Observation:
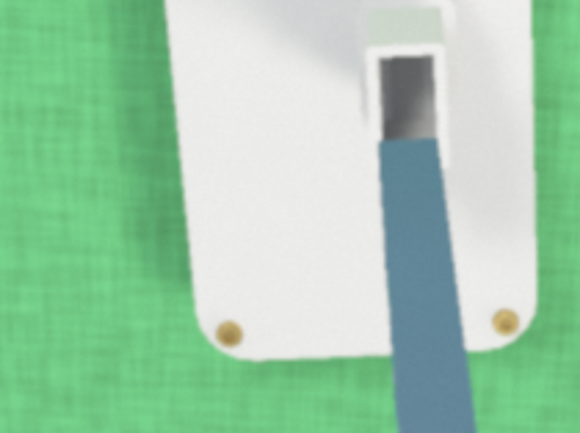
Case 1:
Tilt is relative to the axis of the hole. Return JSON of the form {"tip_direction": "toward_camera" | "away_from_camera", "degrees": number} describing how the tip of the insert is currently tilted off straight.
{"tip_direction": "toward_camera", "degrees": 10}
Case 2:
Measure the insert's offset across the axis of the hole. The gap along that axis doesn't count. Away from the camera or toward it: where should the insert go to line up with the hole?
Toward it
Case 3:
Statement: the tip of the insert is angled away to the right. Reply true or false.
false
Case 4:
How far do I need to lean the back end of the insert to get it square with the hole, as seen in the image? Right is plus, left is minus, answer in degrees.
-3°
